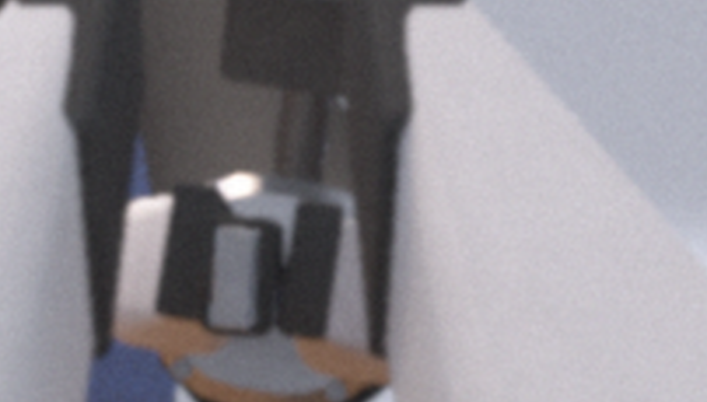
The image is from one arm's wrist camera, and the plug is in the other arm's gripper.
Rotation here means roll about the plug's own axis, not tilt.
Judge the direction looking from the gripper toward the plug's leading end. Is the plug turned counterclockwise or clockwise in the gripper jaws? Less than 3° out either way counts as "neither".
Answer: clockwise
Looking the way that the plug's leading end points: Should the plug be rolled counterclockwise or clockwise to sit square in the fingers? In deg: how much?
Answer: counterclockwise, 5°
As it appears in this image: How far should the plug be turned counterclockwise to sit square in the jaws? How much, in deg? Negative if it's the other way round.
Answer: -5
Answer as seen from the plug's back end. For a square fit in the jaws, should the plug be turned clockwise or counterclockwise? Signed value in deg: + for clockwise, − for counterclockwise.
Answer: -5
